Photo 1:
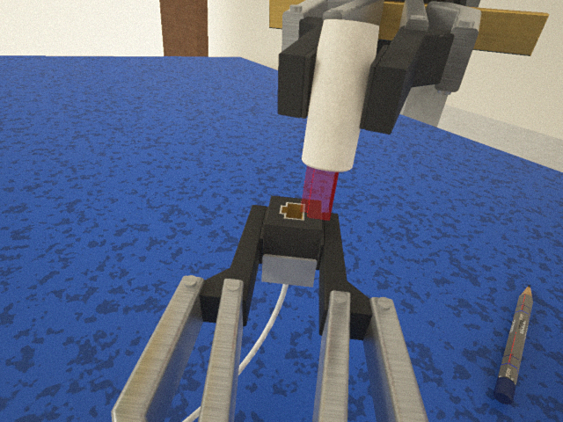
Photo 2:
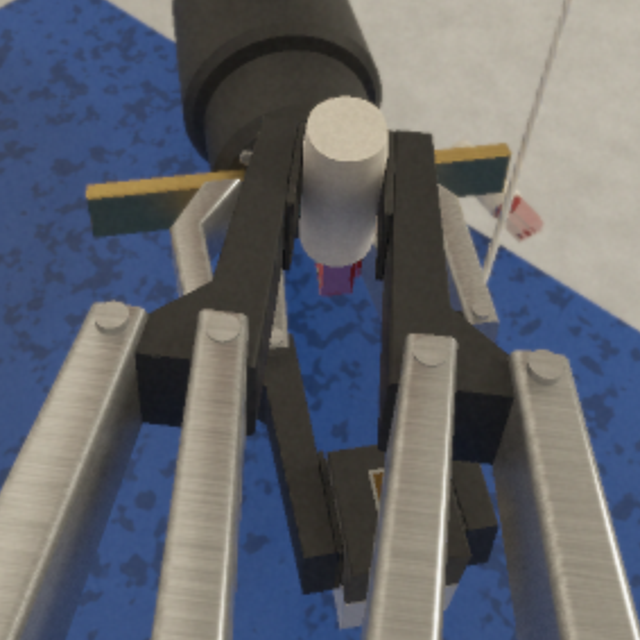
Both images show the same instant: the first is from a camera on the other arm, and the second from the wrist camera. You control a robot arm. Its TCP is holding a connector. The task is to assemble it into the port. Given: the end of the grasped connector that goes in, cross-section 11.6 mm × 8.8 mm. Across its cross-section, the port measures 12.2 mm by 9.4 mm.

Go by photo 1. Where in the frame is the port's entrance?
(294, 211)
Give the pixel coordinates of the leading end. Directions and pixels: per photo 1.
(318, 211)
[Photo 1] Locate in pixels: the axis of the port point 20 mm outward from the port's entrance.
(299, 169)
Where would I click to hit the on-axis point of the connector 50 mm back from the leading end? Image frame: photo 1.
(351, 26)
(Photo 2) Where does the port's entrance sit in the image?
(396, 500)
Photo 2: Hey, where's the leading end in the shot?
(332, 270)
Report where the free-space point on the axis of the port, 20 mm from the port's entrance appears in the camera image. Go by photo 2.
(408, 456)
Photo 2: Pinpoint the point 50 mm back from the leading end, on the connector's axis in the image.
(347, 129)
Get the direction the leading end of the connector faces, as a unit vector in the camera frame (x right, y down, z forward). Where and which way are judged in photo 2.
[-0.03, 0.62, 0.78]
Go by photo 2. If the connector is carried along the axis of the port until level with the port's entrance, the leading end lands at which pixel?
(325, 334)
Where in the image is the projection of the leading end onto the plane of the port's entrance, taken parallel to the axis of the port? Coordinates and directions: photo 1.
(309, 273)
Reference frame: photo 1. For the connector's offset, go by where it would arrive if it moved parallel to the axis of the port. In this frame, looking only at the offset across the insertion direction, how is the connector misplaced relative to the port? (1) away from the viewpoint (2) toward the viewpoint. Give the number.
2
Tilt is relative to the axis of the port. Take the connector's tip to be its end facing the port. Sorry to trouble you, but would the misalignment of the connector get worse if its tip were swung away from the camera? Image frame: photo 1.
No
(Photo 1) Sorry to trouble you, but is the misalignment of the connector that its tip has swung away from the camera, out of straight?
No
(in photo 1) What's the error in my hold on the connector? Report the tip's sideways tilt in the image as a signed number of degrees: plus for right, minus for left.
-2°
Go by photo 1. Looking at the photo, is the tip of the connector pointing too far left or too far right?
It's pointing too far left.
